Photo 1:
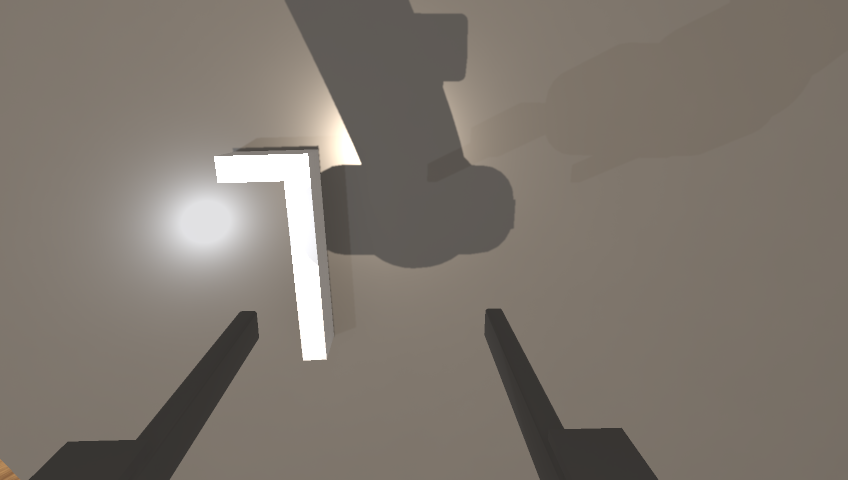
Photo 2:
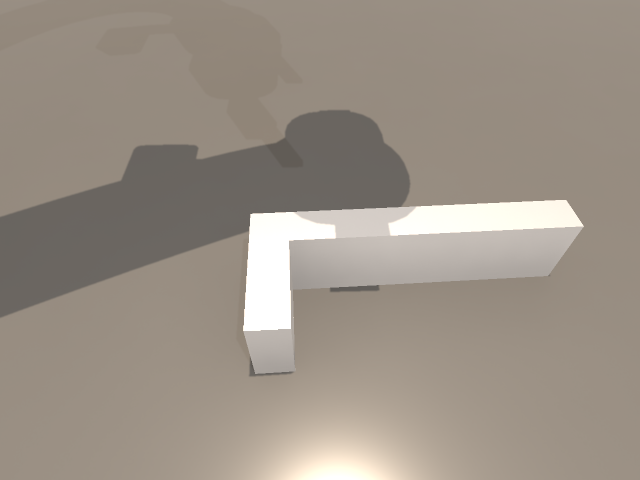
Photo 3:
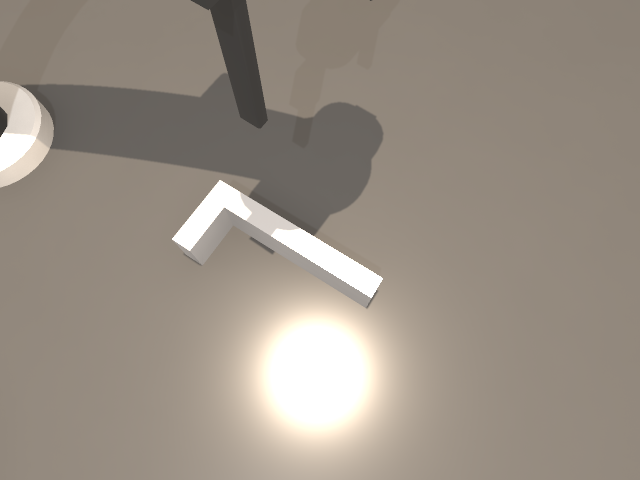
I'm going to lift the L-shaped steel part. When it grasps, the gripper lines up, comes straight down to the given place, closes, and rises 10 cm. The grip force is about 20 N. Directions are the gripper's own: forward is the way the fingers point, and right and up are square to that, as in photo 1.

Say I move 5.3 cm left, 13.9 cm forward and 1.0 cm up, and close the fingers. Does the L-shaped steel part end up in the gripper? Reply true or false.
true
